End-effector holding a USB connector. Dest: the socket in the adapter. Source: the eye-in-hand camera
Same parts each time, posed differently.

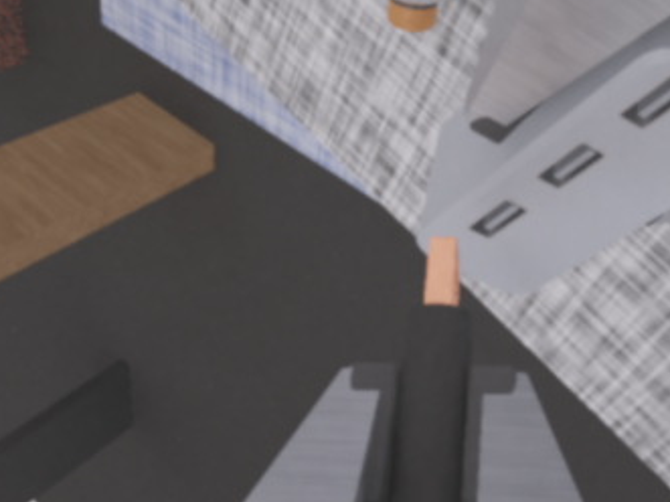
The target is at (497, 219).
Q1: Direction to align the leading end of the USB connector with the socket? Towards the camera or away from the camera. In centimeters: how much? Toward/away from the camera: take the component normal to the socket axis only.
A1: 0.5 cm away

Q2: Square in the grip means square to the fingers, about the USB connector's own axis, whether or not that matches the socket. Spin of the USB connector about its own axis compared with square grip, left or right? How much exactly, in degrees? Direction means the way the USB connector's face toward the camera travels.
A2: 0.1° left

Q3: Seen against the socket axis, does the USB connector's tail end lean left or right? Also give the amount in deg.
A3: 4.8° right

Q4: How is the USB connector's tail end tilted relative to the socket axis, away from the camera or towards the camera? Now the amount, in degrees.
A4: 5.8° away

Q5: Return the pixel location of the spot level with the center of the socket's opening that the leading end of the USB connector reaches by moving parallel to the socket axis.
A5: (454, 198)

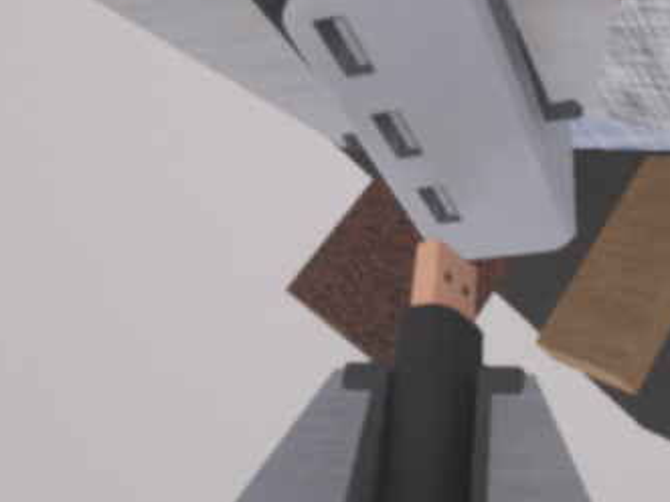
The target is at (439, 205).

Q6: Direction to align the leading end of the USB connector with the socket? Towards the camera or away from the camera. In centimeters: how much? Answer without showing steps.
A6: 0.0 cm

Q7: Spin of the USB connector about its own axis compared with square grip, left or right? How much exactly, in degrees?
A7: 31.2° left

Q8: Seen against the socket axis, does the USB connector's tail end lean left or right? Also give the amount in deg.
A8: 0.4° right

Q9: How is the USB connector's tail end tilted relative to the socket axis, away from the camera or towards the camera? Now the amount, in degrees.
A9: 0.3° towards

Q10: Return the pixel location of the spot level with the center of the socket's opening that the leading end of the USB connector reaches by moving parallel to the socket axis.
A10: (452, 206)

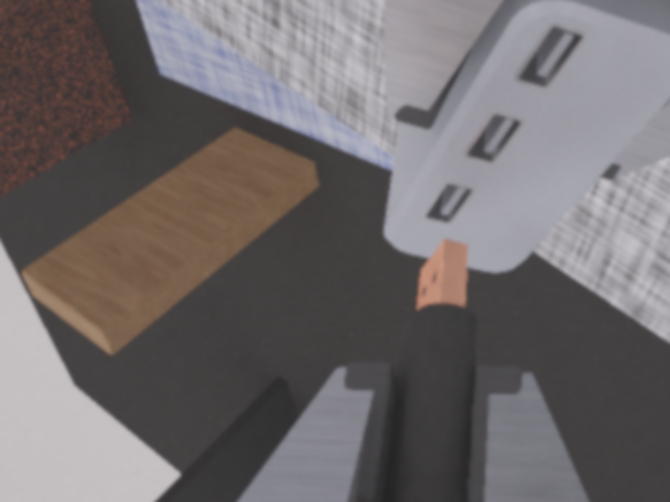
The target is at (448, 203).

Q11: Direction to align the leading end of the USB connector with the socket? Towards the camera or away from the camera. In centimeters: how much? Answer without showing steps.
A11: 0.0 cm

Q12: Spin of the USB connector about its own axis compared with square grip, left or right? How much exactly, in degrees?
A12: 23.0° right

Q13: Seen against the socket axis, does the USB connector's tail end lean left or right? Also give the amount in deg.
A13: 0.1° right

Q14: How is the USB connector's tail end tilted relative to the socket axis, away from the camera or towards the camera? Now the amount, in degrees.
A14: 0.5° towards

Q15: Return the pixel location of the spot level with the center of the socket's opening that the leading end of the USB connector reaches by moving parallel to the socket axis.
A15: (448, 203)
